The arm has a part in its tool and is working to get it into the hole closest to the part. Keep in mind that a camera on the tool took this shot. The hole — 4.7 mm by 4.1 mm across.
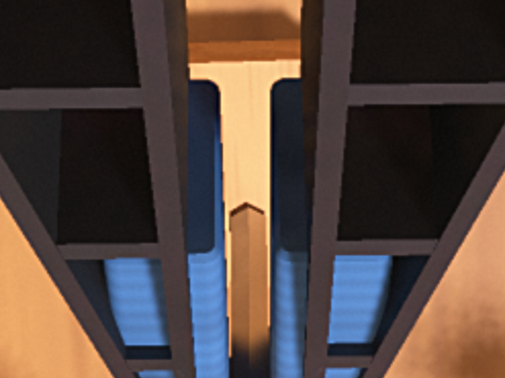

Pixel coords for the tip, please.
[249, 225]
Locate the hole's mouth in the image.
[246, 221]
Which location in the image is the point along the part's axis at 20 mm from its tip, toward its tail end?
[249, 313]
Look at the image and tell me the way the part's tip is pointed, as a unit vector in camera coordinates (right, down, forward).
[-0.01, -0.62, 0.79]
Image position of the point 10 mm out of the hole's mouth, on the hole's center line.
[245, 256]
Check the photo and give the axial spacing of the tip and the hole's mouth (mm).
10.5
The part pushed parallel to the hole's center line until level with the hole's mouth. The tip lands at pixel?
[250, 189]
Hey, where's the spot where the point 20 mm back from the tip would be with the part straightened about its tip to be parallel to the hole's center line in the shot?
[245, 304]
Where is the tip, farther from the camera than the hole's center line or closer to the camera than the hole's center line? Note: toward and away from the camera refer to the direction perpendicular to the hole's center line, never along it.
closer
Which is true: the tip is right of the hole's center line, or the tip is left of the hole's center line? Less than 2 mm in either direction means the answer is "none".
none
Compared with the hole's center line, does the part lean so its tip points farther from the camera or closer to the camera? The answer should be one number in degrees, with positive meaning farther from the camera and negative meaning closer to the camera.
-3
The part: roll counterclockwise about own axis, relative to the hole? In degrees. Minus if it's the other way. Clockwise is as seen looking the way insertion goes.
-1
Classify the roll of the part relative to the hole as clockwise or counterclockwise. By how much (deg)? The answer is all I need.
1° clockwise
